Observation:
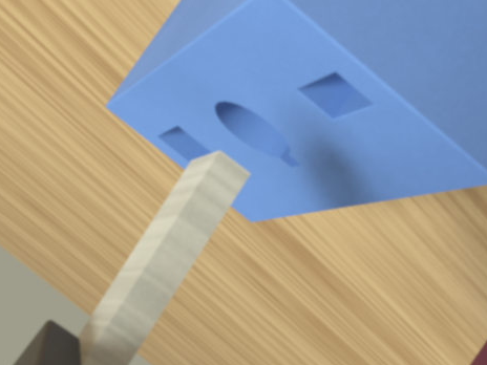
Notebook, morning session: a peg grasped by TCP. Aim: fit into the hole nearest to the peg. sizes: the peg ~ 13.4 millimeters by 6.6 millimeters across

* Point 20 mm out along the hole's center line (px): [267, 192]
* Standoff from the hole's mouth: 20 mm
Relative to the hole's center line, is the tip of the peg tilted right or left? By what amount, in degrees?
Left, 2°
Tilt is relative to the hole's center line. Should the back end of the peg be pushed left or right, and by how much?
Left, 2°
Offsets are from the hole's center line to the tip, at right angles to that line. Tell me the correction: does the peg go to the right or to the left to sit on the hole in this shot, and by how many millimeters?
To the right, 9 millimeters
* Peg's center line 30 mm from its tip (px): [126, 313]
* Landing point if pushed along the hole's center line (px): [287, 70]
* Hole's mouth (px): [333, 97]
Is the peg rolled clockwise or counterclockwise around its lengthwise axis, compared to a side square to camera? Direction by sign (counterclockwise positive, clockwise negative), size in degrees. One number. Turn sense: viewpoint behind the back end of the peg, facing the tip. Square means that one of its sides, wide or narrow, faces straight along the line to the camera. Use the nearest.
-15
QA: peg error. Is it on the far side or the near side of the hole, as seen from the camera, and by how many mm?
Far side, 2 mm
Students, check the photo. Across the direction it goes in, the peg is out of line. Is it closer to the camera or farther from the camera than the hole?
Farther
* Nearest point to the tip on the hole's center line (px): [265, 194]
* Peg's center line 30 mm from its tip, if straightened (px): [119, 309]
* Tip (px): [219, 166]
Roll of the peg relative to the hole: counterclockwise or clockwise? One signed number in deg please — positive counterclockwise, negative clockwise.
-2
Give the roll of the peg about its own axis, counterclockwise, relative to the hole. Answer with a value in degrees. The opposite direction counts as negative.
-2
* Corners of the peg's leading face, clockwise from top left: [191, 160], [220, 150], [250, 173], [219, 182]
